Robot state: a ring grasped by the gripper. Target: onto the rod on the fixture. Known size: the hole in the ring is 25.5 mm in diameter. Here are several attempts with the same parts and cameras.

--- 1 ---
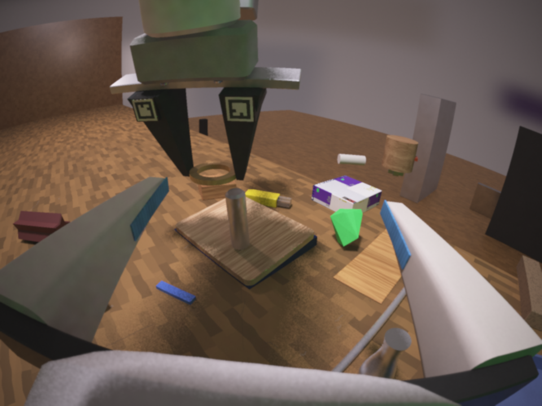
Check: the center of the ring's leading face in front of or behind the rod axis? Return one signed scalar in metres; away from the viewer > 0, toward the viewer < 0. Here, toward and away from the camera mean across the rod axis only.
0.013
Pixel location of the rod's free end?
(234, 191)
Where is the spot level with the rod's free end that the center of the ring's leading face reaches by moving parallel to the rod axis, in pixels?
(215, 186)
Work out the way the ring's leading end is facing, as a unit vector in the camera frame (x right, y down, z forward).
[-0.03, 0.87, 0.50]

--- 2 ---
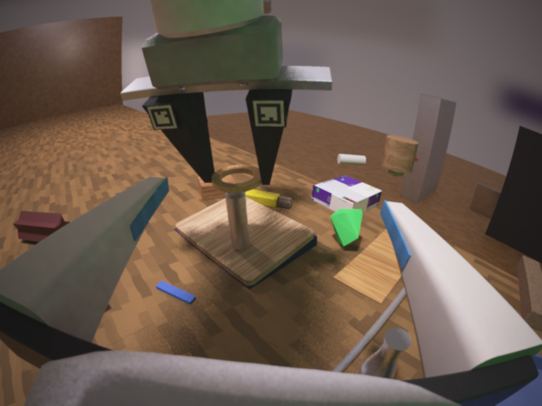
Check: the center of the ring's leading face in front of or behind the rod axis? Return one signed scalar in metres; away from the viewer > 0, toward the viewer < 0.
-0.001
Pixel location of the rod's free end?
(234, 191)
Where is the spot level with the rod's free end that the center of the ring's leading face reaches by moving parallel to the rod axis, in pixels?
(238, 191)
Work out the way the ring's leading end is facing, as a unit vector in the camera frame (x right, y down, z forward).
[0.02, 0.85, 0.53]

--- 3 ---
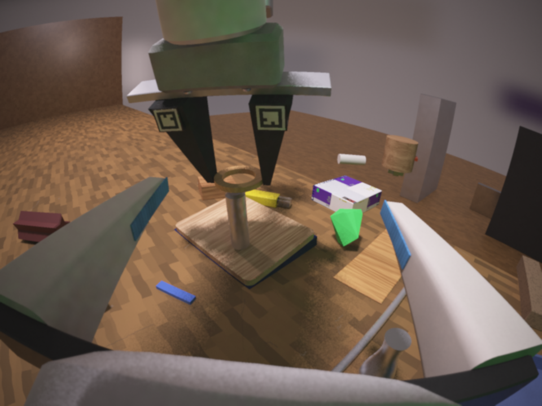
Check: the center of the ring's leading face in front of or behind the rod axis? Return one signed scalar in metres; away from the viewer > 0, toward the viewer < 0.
0.005
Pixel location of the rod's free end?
(234, 191)
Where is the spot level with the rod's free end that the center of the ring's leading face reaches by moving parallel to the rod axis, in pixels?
(239, 187)
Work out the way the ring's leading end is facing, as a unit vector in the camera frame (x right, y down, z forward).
[0.01, 0.84, 0.53]

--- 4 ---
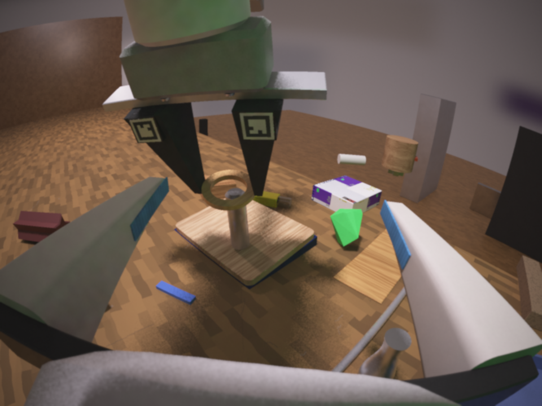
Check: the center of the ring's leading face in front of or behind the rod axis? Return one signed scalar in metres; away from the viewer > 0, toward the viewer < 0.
-0.012
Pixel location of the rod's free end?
(234, 191)
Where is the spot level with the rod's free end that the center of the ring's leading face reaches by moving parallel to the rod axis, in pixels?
(230, 200)
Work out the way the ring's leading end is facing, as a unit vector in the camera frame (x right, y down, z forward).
[-0.04, 0.70, 0.72]

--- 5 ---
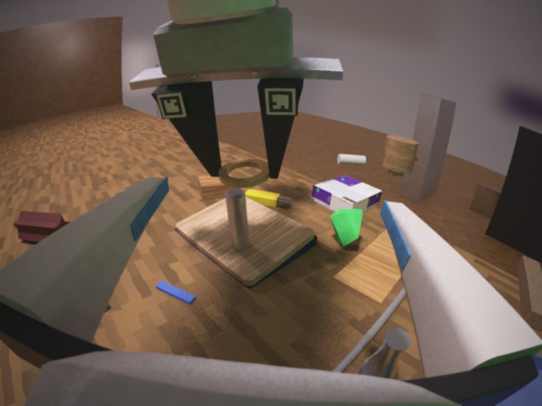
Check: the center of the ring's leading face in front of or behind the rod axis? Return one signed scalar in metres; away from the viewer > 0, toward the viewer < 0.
-0.002
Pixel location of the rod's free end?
(234, 191)
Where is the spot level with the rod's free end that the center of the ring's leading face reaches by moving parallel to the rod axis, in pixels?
(246, 191)
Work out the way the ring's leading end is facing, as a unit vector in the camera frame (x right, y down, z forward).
[0.04, 0.82, 0.57]

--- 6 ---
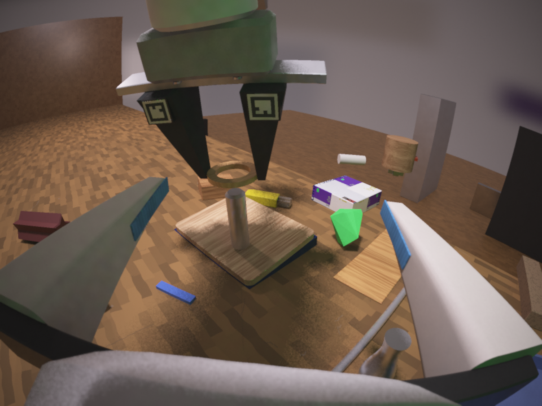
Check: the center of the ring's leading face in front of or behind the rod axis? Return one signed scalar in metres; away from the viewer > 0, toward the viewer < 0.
0.000
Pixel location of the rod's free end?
(234, 191)
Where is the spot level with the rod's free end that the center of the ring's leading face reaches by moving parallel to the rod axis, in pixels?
(234, 191)
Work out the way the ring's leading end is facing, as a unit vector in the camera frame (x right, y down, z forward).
[0.02, 0.85, 0.53]

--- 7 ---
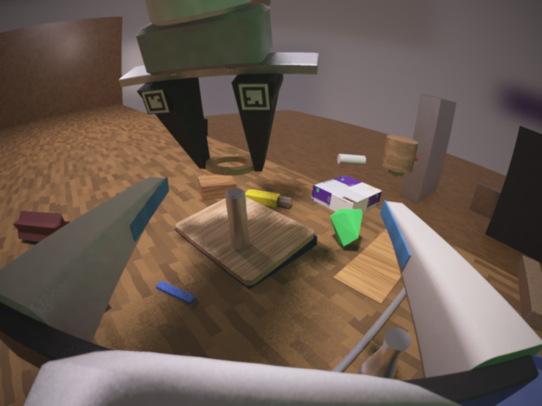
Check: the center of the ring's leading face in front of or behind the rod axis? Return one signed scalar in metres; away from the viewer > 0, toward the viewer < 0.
0.007
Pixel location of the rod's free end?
(234, 191)
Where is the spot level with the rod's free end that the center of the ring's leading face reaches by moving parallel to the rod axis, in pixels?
(233, 187)
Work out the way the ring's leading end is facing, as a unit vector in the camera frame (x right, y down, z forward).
[-0.04, 0.89, 0.45]

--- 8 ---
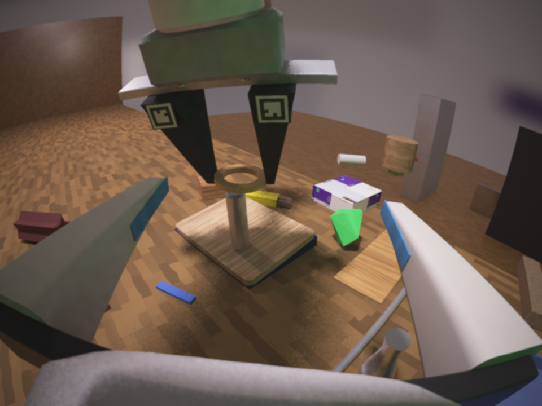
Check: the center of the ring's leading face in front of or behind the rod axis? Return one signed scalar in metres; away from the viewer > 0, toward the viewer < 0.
-0.007
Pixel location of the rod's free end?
(234, 191)
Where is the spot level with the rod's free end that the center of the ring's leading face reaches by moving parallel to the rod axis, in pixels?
(242, 195)
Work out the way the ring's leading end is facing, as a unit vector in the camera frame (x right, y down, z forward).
[-0.06, 0.84, 0.54]
